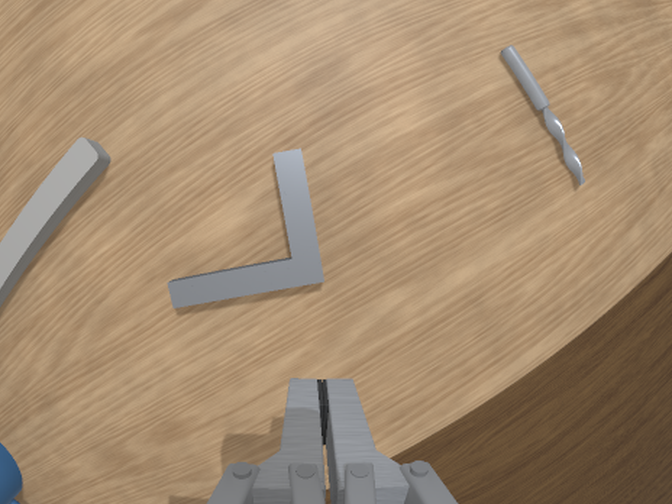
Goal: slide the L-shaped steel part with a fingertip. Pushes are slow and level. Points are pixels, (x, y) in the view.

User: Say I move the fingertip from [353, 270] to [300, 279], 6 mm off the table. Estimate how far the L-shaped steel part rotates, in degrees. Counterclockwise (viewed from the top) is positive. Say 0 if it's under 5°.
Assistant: -18
